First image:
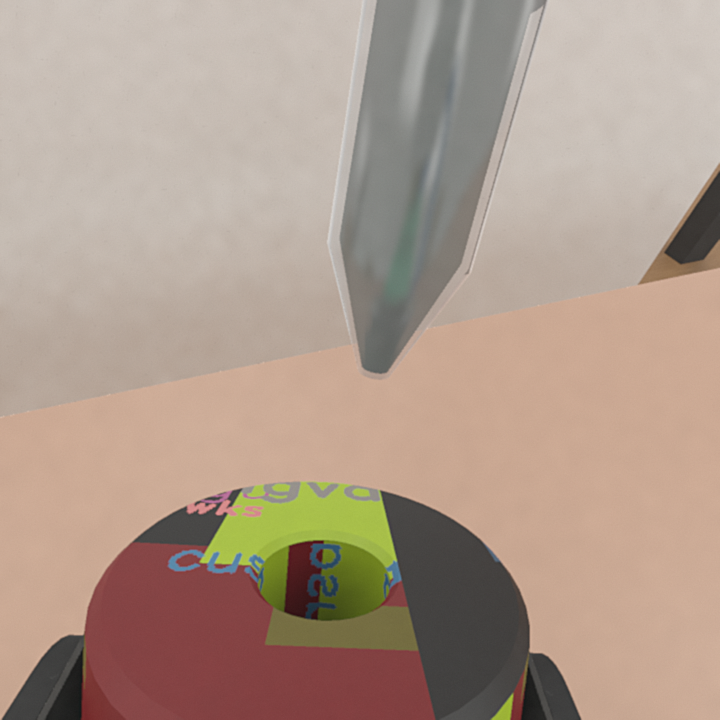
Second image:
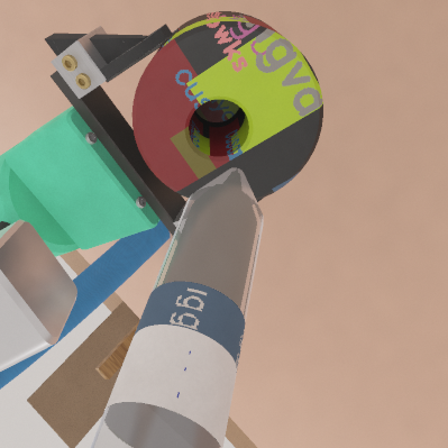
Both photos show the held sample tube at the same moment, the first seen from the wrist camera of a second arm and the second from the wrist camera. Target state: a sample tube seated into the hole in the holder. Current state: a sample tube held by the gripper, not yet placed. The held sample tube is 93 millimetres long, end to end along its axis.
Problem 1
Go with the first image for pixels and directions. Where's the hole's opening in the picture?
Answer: [325, 567]

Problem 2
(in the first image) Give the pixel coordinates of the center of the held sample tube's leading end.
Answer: [373, 372]

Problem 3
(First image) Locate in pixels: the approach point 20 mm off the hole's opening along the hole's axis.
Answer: [335, 439]

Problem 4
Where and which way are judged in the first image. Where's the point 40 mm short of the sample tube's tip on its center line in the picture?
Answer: [442, 55]

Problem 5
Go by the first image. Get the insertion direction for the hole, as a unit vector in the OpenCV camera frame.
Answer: [-0.08, 0.99, 0.08]

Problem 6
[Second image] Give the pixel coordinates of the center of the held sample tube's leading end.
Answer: [235, 174]

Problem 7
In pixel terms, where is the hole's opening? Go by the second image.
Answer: [218, 129]

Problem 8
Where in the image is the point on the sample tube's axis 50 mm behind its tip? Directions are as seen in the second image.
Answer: [191, 330]

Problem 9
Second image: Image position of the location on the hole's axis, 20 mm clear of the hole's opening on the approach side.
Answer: [220, 150]

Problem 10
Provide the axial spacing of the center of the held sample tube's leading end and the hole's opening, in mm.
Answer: 30 mm

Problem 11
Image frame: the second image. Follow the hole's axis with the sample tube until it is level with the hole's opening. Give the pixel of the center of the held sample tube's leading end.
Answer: [230, 139]

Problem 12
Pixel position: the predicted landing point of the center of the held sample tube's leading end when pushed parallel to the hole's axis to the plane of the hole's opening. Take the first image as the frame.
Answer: [357, 562]

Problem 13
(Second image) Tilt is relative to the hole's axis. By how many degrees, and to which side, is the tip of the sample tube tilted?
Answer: 13.8° to the right

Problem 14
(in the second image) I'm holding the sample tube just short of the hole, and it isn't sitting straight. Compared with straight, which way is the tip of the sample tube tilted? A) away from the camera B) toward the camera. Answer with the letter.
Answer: B

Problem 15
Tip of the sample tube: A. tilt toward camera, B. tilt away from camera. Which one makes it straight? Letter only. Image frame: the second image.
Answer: B

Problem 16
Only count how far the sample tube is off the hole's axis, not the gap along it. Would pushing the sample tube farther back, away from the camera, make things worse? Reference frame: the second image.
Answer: Yes

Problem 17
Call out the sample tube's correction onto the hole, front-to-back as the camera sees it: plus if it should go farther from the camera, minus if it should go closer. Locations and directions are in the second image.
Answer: -4 mm
